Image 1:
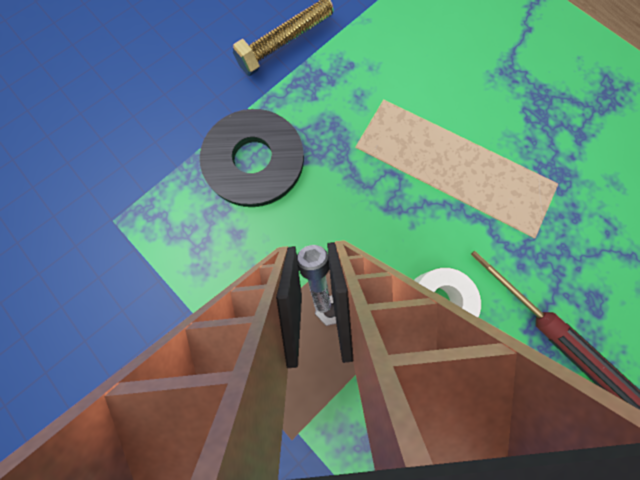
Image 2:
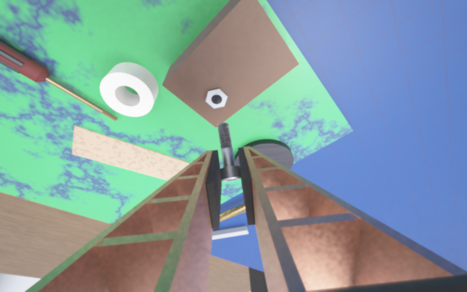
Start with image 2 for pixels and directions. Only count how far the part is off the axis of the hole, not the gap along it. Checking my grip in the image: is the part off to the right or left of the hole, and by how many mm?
Right, 3 mm
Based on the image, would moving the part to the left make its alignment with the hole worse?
No
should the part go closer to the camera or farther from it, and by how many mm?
closer to the camera, 2 mm
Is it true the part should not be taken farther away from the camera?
Yes
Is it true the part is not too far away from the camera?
No
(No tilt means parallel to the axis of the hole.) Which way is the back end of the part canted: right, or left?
It's canted right.
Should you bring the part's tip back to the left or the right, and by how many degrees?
The right, 7°
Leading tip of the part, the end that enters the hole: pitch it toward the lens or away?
Away
